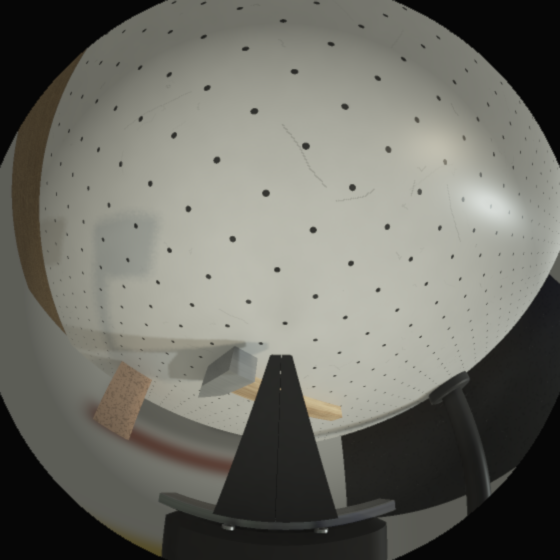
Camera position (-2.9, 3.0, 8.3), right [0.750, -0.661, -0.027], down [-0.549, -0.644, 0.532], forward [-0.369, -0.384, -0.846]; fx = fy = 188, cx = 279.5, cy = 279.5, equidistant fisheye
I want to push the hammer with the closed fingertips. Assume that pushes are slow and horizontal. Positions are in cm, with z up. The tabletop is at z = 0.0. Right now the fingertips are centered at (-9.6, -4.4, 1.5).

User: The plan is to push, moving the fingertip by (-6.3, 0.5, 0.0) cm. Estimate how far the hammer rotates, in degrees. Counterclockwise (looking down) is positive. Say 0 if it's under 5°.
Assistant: 27

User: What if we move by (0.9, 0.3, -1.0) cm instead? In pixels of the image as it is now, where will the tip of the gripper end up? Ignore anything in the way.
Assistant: (288, 336)

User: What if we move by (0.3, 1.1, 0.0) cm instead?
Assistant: (272, 347)

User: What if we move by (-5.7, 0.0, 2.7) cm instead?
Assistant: (221, 408)
